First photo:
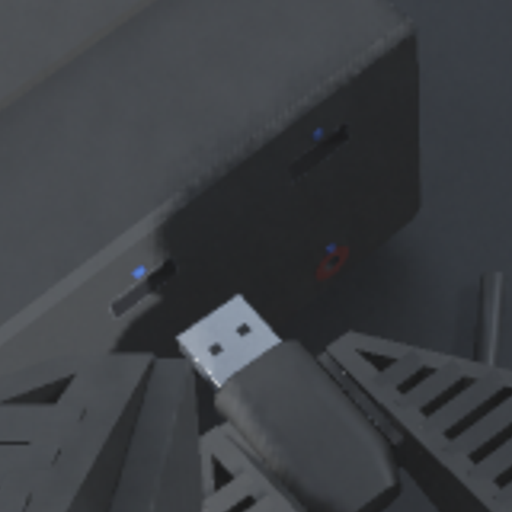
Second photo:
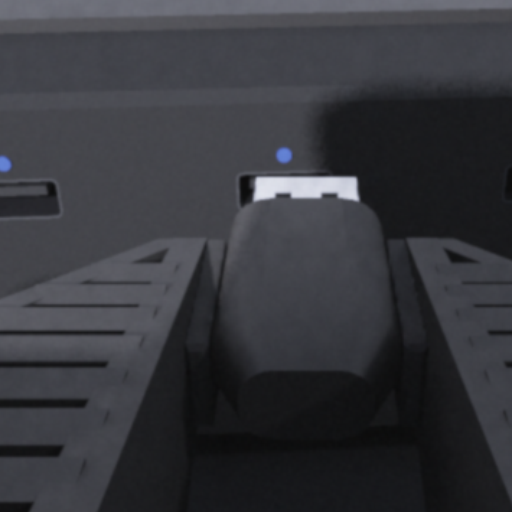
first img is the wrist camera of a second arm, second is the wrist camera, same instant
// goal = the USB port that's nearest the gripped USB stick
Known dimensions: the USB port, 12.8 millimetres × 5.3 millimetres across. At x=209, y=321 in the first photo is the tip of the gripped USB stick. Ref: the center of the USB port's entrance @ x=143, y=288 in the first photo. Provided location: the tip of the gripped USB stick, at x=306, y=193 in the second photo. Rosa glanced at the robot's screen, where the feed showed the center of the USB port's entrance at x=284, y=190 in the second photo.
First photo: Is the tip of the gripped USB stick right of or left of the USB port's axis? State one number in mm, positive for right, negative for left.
3.6

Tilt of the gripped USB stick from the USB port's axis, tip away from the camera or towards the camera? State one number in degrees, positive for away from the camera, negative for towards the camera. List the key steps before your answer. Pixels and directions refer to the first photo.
If it were straight, the gripped USB stick would be seen about 64° from end-on
It's seen about 63° from end-on
Its back end leans 64 - 63 = 1° towards the camera, so its tip points away from the camera
Answer: 1

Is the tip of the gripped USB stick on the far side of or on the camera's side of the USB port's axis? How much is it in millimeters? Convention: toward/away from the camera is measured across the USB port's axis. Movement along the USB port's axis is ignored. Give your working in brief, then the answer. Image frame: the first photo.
The first photo: tip at x=209, y=321, USB port at x=143, y=288
The second photo: tip at x=306, y=193, USB port at x=284, y=190
Let g be the gap along the axis, d the offset away from the first photo's camera, and s the offset to the right in the first photo
s ≈ 3.6 mm
In the first photo it looks 10.6 mm out along the axis: 0.88 g + 0.47 d = 10.6
In the second photo it looks 0.6 mm out along the axis: 0.42 g + 0.89 d - 0.15 s = 0.6
Solving: g = 15.2 mm, d = -5.9 mm
Answer: 5.9 mm to the camera's side

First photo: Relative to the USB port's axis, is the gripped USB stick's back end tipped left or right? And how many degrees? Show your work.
Tip at x=209, y=321
30 mm back along its center line: x=328, y=457
If it were straight, that would be at x=339, y=450
The difference has a component of 12.1 px left
At about 6.72 px/mm, that's 12.1 / 6.72 = 1.8 mm
Its back end leans asin(1.8 / 30) = 3° that way, so its tip points right
Answer: 3 deg left
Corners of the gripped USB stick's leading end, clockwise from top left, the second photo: x=255, y=176, x=356, y=176, x=355, y=210, x=257, y=210
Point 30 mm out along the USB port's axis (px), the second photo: x=296, y=306
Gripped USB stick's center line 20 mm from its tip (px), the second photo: x=306, y=276
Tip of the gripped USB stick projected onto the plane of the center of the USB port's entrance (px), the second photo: x=299, y=146
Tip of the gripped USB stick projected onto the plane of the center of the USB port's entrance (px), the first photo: x=147, y=259
